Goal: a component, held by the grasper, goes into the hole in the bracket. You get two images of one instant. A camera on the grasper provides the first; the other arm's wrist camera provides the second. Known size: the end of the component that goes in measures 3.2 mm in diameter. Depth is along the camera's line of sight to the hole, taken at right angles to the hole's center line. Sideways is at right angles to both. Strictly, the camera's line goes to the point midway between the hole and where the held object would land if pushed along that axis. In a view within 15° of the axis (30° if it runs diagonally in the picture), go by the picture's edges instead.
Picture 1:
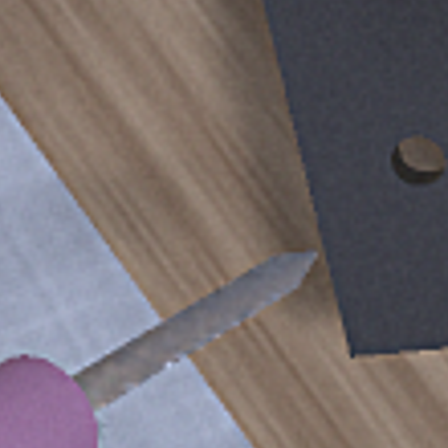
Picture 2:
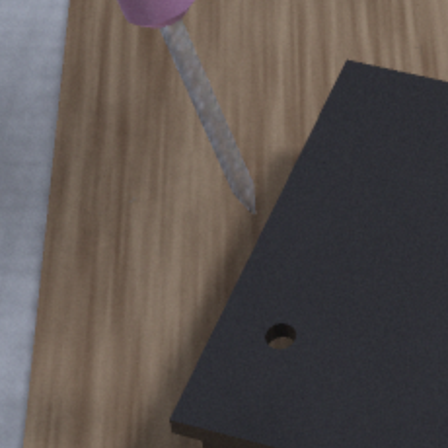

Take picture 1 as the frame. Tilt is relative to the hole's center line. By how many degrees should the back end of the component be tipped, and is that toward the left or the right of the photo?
16°, toward the right.
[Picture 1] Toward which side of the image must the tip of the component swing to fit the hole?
Left
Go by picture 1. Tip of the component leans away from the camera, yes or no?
No
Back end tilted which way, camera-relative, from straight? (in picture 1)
Away from the camera.
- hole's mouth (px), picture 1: [418, 161]
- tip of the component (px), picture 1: [315, 253]
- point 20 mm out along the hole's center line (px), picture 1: [371, 244]
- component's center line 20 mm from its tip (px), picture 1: [180, 335]
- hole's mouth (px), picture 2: [280, 336]
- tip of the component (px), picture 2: [254, 213]
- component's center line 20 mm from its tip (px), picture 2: [207, 108]
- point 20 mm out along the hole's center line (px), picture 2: [270, 256]
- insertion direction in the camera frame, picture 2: [-0.02, 0.72, 0.69]
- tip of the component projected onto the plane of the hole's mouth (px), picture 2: [268, 320]
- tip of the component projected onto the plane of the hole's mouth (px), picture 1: [381, 143]
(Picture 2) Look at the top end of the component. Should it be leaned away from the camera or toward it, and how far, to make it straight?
Toward the camera, 12 degrees
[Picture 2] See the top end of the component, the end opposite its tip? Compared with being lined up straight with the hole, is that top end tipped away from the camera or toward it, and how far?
Away from the camera, 12 degrees.
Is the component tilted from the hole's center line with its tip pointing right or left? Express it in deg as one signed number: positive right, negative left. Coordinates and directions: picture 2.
+13
